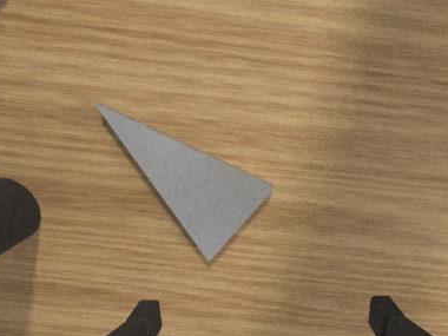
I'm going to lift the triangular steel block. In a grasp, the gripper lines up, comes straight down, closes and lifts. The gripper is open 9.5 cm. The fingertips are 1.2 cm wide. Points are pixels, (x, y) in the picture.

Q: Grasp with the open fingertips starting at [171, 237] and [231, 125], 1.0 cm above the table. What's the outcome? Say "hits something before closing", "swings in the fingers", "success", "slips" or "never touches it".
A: success
